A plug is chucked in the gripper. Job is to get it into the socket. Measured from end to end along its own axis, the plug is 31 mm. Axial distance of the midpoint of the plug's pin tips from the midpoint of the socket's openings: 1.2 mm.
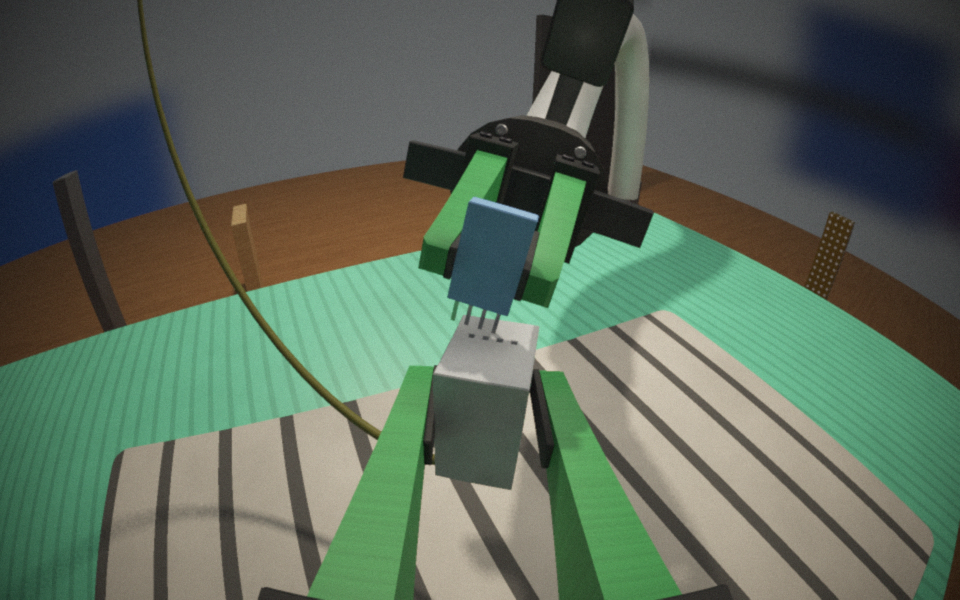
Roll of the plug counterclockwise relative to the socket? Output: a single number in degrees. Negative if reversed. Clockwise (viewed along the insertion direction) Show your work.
Across its tip, its midline runs from (450, 318) to (495, 332)
Matched to the socket, that would run from (450, 318) to (495, 332)
So it's rolled about 0°
=> 0
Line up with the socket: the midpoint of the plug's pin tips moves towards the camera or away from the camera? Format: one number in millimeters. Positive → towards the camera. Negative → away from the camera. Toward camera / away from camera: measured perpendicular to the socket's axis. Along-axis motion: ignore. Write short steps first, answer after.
Tip at (473, 325), socket at (492, 339)
Gap along the axis ≈ 1.2 mm
Pushed straight in, it lands at (472, 329)
Its miss has a component of 7.9 px away from the camera
Scale that way ≈ 2.18 px/mm
Offset = 7.9 / 2.18 = 3.6 mm
=> +3.6
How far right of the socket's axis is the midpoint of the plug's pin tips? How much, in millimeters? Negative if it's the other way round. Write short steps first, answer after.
Tip at (473, 325), socket at (492, 339)
Gap along the axis ≈ 1.2 mm
Pushed straight in, it lands at (472, 329)
Its miss has a component of 20.3 px left
Scale that way ≈ 4.1 px/mm
Offset = 20.3 / 4.1 = 5.0 mm
=> -5.0
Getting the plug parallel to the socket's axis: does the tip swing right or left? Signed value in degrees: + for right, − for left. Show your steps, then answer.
Tip at (473, 325)
30 mm back along its center line: (503, 211)
If it were straight, that would be at (479, 206)
The difference has a component of 24.0 px right
At about 4.66 px/mm, that's 24.0 / 4.66 = 5.2 mm
Its back end leans asin(5.2 / 30) = 10° that way, so its tip points left
=> +10
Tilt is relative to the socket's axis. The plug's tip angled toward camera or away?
away
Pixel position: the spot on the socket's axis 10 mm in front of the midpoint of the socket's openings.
(495, 302)
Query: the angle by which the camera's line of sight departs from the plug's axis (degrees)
57 degrees
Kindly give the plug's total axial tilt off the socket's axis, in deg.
10 degrees
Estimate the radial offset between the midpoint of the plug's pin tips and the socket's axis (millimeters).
6.1 mm
